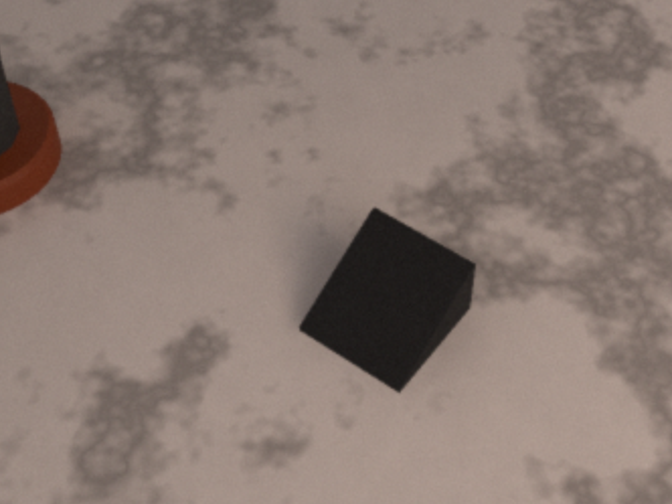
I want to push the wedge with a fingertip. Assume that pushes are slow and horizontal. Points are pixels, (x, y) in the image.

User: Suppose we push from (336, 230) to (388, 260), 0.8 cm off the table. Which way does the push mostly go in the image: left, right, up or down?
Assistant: right

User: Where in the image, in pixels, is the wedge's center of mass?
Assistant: (396, 292)

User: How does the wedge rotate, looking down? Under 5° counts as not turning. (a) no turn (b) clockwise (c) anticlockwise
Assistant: b
